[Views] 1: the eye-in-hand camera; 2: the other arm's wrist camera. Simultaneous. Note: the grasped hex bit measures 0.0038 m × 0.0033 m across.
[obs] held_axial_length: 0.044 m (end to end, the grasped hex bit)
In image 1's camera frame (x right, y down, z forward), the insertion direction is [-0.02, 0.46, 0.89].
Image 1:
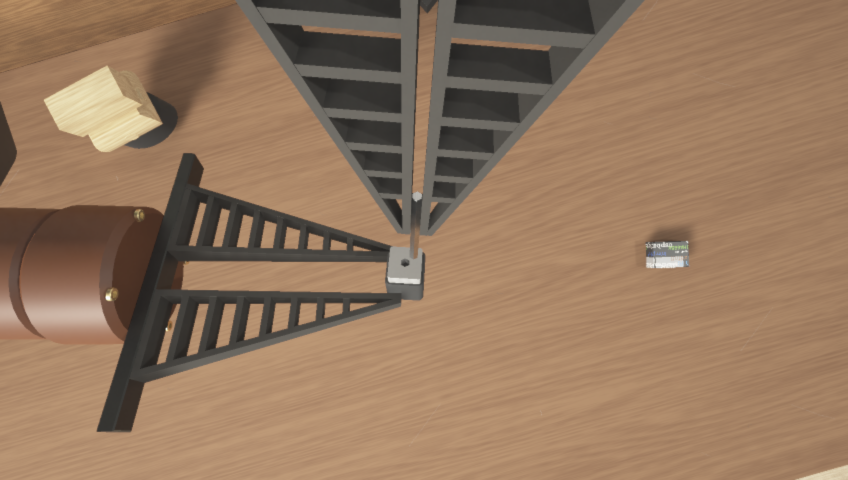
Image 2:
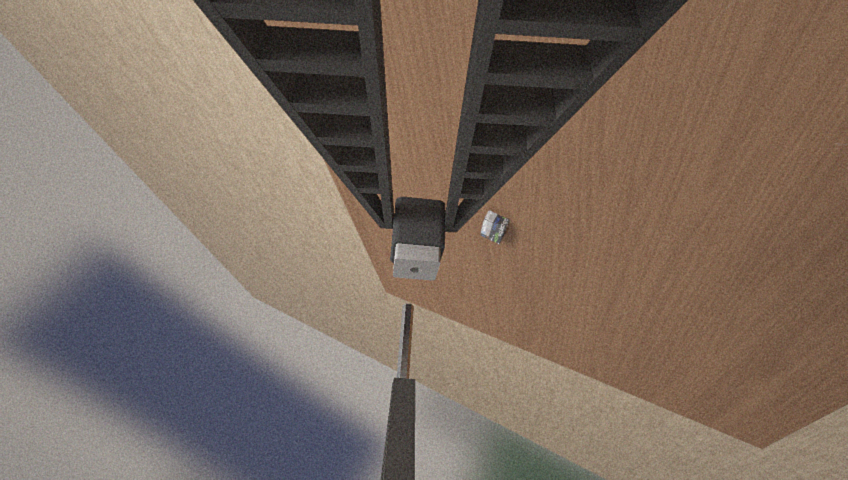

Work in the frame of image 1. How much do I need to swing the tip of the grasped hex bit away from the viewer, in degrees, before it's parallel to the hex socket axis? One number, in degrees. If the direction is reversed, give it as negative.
-1
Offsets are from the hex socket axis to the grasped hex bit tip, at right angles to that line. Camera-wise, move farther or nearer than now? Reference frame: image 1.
Farther
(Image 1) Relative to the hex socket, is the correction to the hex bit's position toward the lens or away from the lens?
Away from the lens
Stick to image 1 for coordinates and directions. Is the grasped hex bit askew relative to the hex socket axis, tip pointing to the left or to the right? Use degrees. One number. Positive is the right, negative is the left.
-2
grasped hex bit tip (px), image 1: [413, 255]
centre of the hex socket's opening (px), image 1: [405, 262]
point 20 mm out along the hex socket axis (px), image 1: [403, 241]
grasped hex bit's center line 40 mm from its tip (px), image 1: [416, 203]
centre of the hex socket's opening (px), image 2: [415, 270]
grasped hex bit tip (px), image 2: [408, 304]
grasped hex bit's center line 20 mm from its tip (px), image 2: [403, 367]
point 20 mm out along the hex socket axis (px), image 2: [412, 328]
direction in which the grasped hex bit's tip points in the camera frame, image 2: [0.05, -0.87, 0.49]
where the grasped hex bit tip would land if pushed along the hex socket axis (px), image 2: [410, 274]
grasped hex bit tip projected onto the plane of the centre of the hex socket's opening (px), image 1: [413, 266]
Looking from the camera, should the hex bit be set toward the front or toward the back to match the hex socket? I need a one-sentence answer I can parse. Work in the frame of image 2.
It should be set toward the front.
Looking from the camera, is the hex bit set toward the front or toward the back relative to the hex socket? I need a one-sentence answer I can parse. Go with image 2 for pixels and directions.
It is set toward the back.
